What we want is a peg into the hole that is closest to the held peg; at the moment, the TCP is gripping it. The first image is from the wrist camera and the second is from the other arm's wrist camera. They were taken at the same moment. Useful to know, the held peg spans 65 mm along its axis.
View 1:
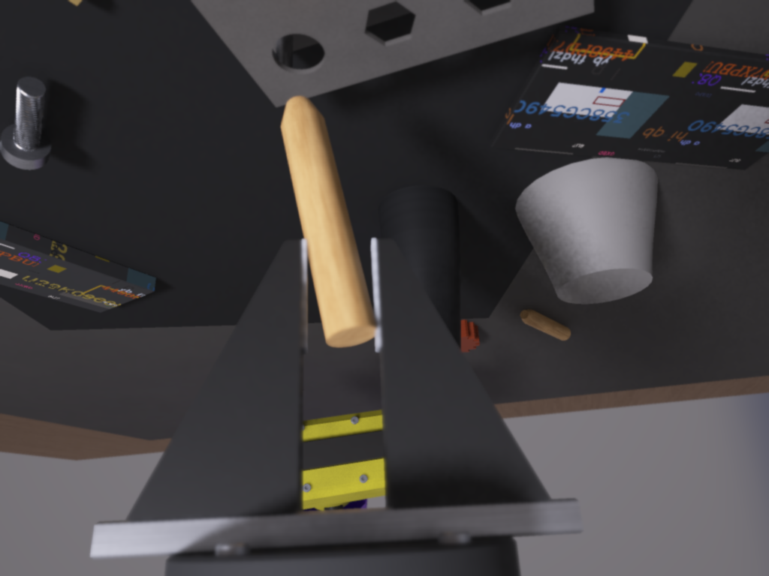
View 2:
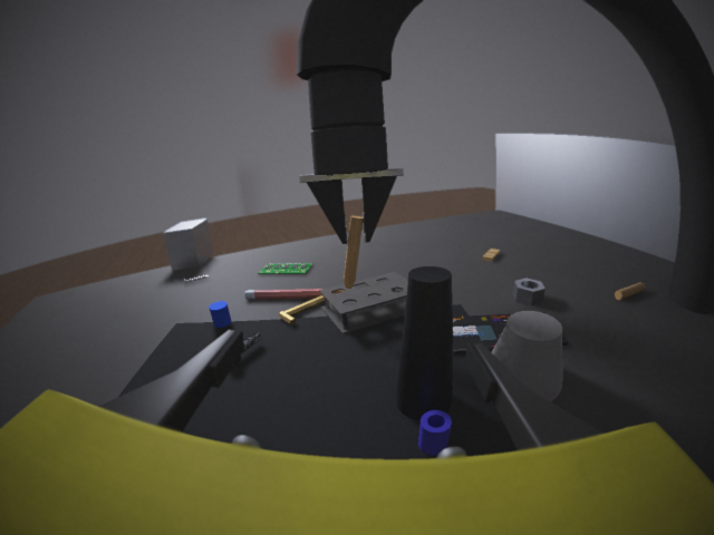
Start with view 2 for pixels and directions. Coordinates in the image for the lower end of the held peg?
(348,287)
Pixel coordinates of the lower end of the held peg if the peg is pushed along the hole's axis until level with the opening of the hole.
(349,303)
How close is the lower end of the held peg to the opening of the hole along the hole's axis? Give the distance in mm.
16.2 mm
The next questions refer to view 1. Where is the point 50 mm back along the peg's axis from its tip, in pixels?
(337,273)
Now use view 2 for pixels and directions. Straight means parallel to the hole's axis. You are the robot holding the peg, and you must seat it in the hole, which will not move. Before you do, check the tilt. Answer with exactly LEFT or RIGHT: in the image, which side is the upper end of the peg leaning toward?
RIGHT
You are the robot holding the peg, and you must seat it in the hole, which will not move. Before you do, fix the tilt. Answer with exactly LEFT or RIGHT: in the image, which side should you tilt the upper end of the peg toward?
LEFT
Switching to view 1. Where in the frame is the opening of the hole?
(298,54)
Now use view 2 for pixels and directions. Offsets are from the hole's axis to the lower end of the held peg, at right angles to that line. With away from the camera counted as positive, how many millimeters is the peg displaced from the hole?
-1.1 mm
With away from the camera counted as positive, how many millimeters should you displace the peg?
1.1 mm
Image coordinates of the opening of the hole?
(349,302)
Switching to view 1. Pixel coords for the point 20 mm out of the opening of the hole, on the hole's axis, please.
(297,114)
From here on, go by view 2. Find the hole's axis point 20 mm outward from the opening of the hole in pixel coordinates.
(348,283)
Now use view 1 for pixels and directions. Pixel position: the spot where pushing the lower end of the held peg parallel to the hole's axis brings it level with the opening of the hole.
(299,57)
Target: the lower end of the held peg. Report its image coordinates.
(298,105)
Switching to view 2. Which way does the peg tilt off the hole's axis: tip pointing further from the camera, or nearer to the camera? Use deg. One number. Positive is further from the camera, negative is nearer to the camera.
-2.4
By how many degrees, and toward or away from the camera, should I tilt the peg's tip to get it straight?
2.4 degrees, away from the camera.
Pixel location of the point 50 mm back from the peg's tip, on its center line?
(354,234)
